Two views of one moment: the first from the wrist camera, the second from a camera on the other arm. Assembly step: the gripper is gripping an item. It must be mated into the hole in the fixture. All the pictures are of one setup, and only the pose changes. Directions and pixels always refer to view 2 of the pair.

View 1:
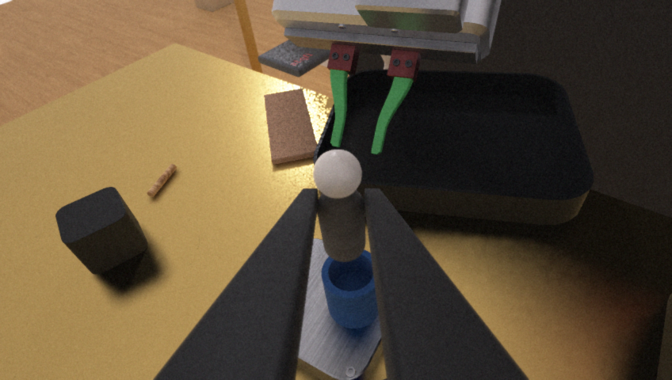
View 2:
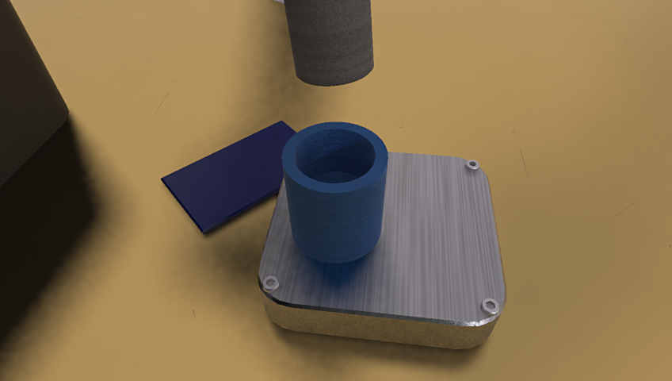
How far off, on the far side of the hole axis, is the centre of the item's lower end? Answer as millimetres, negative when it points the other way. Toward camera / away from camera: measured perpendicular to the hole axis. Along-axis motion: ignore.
2
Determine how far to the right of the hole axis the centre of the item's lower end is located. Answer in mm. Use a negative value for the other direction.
0
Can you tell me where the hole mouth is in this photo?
(334, 154)
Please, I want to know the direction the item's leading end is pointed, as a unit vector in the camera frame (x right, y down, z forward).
[0.10, 0.79, 0.61]

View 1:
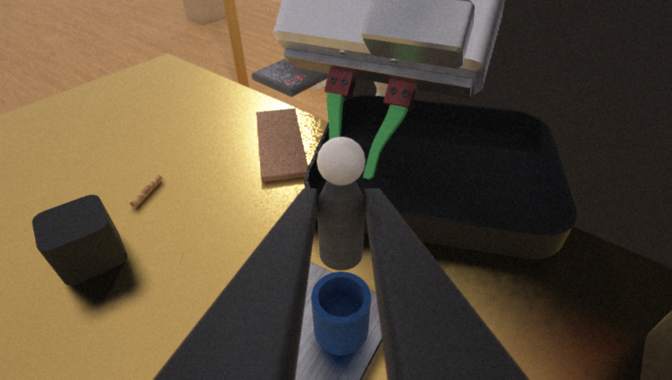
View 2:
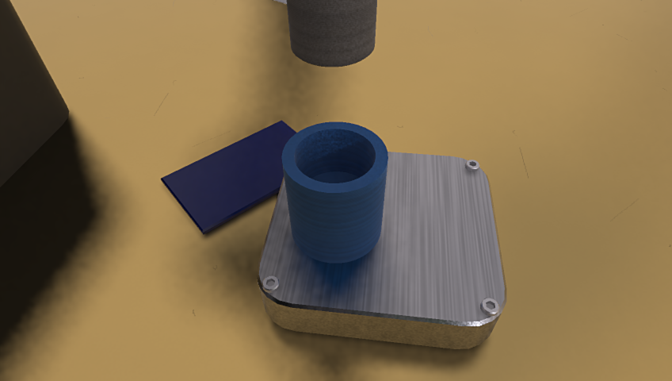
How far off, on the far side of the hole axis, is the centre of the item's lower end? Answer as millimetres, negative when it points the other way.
0
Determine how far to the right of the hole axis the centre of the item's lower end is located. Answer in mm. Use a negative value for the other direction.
0
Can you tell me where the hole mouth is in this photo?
(334, 154)
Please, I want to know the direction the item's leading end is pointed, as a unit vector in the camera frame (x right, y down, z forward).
[0.01, 0.69, 0.72]

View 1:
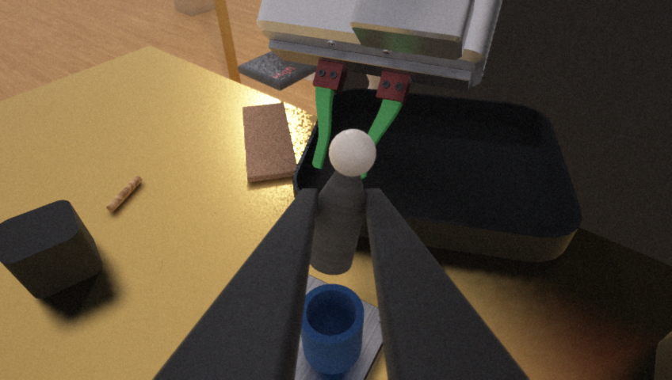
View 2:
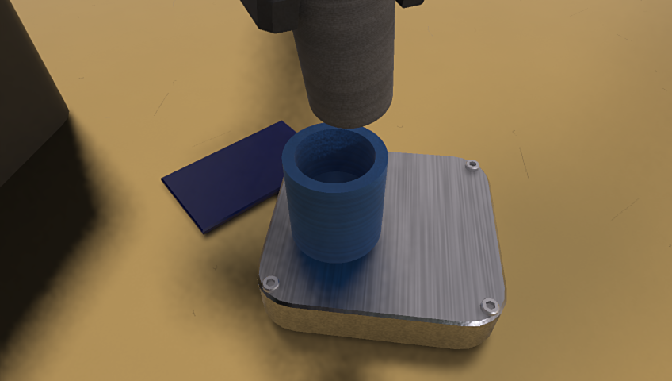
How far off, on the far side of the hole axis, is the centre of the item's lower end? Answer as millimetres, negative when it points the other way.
-8
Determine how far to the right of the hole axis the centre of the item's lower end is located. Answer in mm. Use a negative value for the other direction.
4
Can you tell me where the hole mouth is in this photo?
(334, 154)
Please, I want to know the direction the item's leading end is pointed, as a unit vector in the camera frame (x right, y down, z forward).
[0.09, 0.48, 0.87]
